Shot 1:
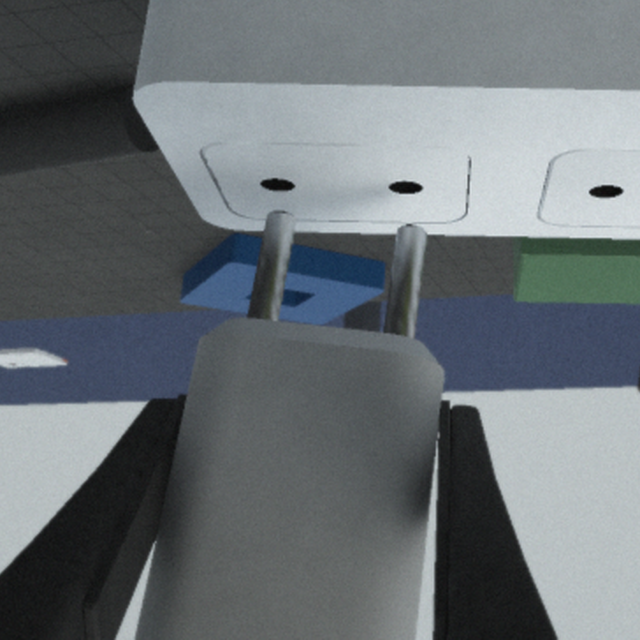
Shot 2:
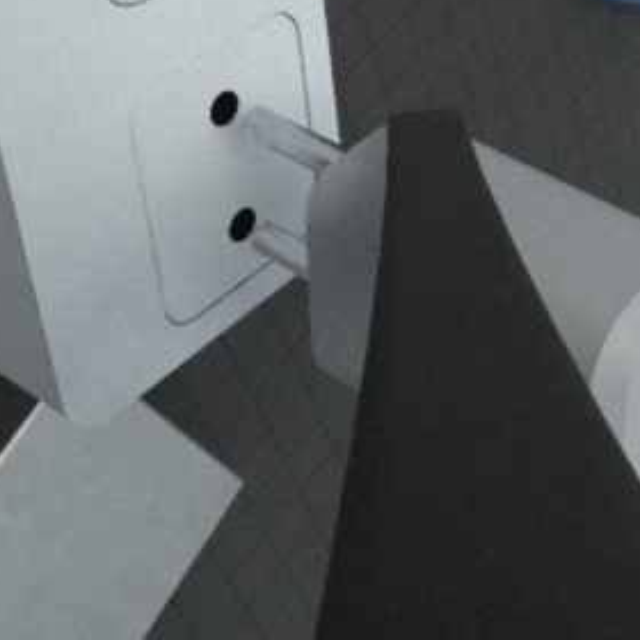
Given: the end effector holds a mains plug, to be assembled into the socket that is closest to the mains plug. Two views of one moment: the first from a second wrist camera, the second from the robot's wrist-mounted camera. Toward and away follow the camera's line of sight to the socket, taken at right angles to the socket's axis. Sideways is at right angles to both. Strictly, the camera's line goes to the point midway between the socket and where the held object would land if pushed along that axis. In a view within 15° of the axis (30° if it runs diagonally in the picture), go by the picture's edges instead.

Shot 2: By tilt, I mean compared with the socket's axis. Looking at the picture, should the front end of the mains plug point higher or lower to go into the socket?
lower

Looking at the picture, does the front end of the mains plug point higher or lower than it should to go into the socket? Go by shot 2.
higher

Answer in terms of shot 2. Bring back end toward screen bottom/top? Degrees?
Toward screen top, 3°

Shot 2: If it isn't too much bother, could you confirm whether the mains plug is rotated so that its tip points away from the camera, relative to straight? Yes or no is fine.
No

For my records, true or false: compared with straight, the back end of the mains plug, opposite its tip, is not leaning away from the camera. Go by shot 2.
False

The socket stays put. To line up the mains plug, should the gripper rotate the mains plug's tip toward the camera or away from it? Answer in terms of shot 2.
Rotate the tip 4° away from the camera.

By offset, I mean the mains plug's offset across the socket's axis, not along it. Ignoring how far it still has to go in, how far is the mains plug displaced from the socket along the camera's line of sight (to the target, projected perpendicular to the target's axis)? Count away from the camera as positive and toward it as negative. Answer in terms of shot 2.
-1.8 mm

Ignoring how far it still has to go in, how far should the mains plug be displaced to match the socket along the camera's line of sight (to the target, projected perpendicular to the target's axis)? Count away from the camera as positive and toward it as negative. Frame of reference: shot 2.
+1.8 mm

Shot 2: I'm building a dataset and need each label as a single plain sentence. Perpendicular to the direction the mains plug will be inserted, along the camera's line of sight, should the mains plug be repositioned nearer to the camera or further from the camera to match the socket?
It should be repositioned further from the camera.
